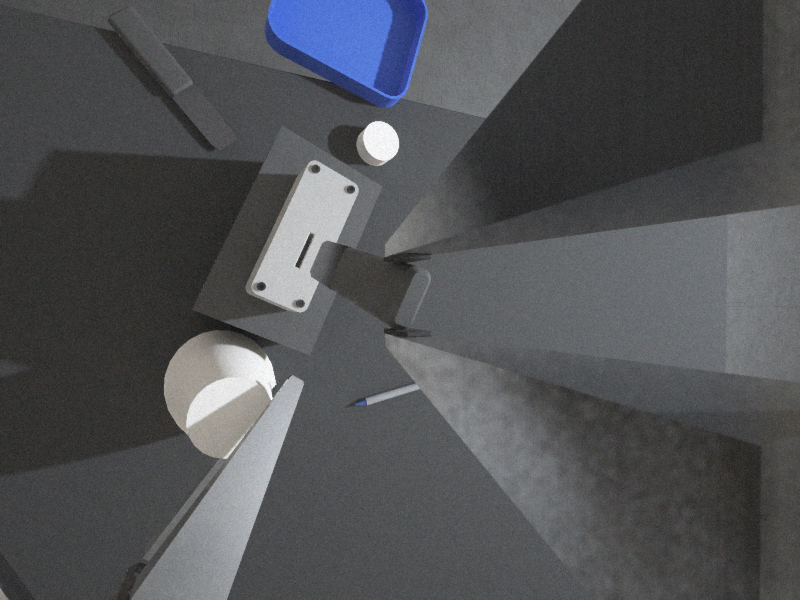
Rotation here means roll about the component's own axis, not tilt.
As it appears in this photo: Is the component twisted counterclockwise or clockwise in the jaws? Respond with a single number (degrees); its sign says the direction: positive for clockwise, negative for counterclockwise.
21
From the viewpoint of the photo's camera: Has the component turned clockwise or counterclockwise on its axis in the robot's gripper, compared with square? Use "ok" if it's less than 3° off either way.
clockwise
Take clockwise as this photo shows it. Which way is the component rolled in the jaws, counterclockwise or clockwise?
clockwise
